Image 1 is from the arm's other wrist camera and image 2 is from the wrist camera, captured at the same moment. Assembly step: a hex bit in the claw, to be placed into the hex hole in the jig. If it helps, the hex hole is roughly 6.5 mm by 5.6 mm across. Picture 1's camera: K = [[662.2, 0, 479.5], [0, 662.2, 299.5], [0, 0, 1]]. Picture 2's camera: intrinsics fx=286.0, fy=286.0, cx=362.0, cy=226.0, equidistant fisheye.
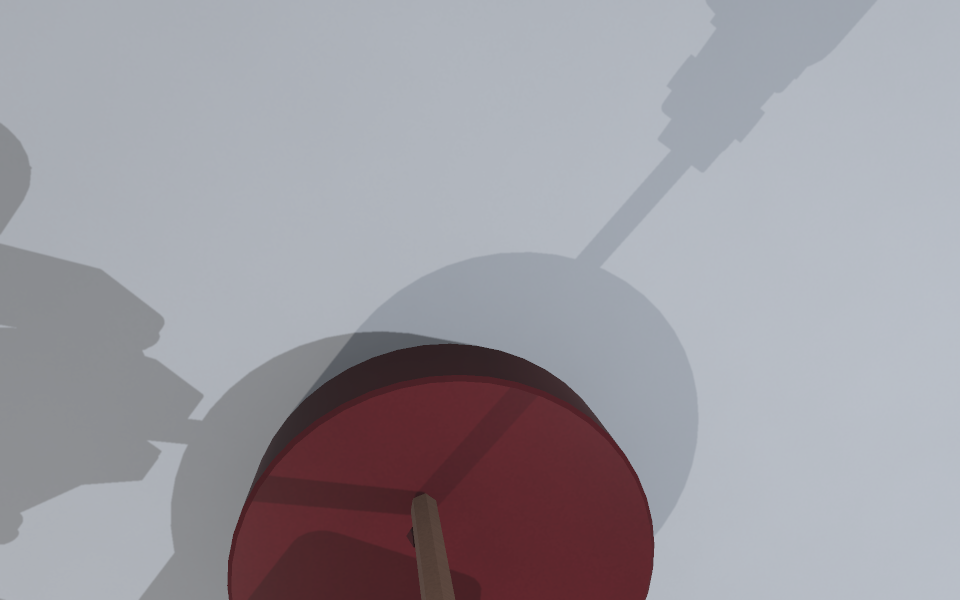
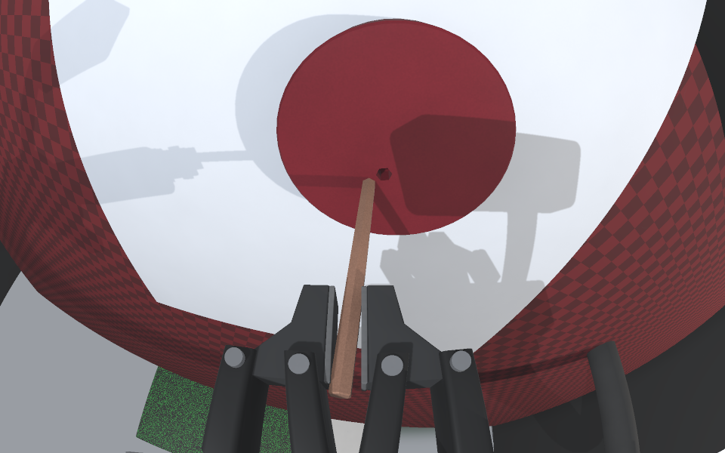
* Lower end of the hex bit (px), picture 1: (423, 504)
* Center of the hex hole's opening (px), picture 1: (421, 535)
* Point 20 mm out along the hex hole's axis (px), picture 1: (427, 598)
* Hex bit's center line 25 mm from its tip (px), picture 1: (435, 579)
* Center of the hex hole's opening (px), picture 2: (384, 174)
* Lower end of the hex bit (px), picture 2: (369, 183)
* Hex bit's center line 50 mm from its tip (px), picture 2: (354, 285)
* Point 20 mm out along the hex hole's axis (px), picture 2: (383, 206)
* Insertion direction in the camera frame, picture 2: [0.07, -0.68, 0.73]
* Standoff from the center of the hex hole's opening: 0.2 mm
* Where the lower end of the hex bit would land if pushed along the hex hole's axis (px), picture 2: (369, 182)
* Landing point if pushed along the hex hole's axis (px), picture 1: (423, 504)
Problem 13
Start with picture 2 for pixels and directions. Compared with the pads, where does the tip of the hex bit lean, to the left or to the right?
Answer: Right
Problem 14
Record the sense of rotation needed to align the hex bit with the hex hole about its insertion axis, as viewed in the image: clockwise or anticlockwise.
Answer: clockwise
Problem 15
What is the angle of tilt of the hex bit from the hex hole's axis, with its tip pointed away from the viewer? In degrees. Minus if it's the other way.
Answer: 1
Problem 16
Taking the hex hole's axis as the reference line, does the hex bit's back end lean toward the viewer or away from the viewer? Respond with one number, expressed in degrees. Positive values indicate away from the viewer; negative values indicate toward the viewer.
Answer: -1
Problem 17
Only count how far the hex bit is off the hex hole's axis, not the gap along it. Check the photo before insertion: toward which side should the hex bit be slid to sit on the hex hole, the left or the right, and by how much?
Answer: The right, 5.8 mm
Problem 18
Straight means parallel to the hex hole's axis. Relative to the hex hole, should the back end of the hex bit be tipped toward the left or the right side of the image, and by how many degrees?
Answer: Toward the right side, 2 degrees
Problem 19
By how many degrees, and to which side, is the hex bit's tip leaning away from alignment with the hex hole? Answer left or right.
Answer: 2 degrees, right
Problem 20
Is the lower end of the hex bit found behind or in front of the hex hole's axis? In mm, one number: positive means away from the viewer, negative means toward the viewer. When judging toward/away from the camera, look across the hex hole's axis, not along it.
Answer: 4.5
